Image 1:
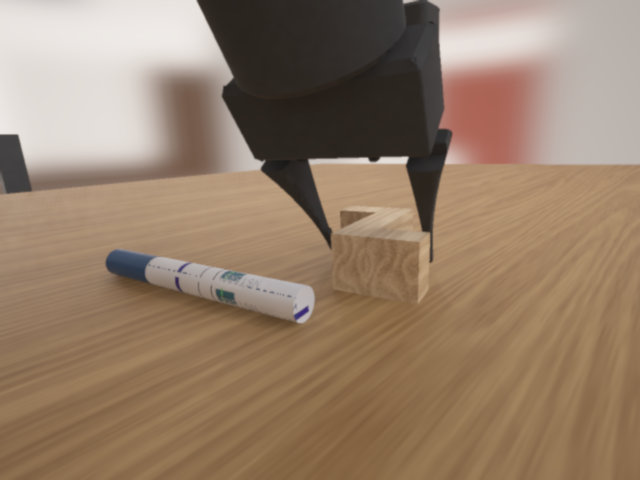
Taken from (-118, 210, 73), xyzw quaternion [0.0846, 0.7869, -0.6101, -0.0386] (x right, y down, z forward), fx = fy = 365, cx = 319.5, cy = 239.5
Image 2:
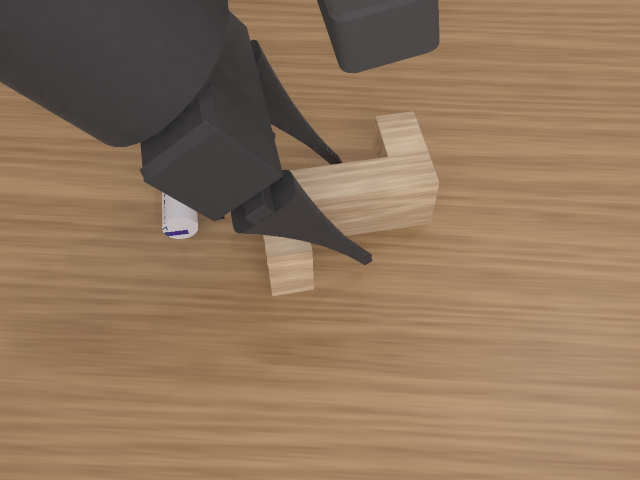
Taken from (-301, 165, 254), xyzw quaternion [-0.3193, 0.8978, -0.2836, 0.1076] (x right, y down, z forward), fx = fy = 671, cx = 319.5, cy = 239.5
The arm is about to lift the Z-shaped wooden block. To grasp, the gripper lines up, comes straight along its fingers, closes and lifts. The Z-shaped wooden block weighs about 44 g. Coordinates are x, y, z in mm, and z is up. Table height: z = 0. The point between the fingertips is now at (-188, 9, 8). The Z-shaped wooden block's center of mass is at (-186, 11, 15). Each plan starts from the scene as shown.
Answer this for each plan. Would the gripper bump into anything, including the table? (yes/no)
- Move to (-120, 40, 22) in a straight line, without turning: yes
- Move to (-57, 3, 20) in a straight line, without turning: yes
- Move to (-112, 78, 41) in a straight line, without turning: yes
